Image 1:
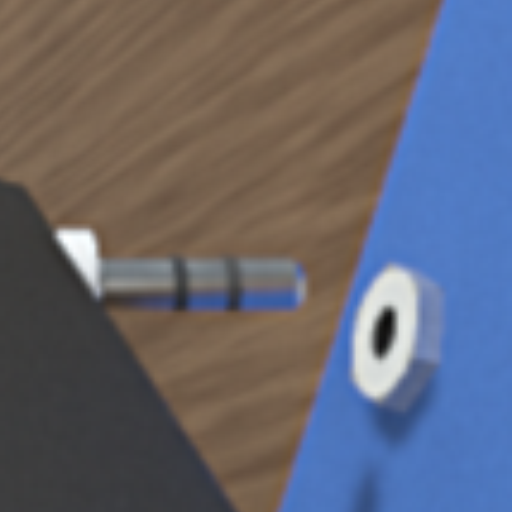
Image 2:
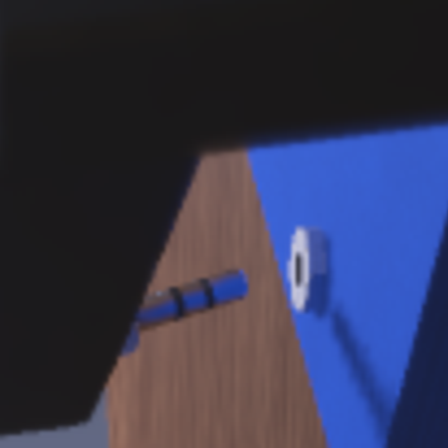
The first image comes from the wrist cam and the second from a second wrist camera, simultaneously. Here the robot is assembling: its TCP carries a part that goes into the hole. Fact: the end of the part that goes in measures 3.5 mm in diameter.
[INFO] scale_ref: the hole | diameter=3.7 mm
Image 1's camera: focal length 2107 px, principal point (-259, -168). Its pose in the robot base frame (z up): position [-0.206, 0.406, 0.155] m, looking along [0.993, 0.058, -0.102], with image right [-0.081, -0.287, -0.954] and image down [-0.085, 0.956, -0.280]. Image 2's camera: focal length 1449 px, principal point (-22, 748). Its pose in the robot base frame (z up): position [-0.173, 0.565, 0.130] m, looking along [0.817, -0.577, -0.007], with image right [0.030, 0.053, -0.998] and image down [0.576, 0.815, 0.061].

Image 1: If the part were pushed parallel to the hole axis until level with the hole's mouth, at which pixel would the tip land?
(377, 305)
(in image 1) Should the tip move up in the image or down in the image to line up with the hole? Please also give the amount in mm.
Down, 2 mm
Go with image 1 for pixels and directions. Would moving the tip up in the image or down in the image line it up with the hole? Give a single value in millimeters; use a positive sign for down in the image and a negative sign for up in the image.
2
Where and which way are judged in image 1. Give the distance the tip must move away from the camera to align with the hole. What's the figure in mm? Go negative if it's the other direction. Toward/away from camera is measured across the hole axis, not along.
-2
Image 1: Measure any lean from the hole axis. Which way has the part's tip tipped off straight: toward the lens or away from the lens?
Toward the lens, by 7°.
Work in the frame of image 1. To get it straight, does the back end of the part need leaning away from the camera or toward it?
Toward the camera
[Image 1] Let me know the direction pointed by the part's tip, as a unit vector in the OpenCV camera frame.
[1.00, 0.00, 0.01]
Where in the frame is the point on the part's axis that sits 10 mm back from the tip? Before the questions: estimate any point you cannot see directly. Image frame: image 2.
(159, 309)
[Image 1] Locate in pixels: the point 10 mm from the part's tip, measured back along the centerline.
(149, 284)
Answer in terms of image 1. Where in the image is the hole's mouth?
(384, 332)
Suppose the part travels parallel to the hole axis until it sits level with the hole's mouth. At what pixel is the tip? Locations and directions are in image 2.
(294, 279)
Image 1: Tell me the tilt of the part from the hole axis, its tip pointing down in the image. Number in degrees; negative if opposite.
-16
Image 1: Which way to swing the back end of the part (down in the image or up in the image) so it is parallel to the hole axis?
Up
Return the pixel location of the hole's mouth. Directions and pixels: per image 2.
(299, 269)
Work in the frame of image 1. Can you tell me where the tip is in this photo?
(298, 283)
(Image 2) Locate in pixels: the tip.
(242, 282)
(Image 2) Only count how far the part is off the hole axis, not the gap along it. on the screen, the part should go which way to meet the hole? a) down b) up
b
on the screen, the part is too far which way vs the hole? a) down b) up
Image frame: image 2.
a
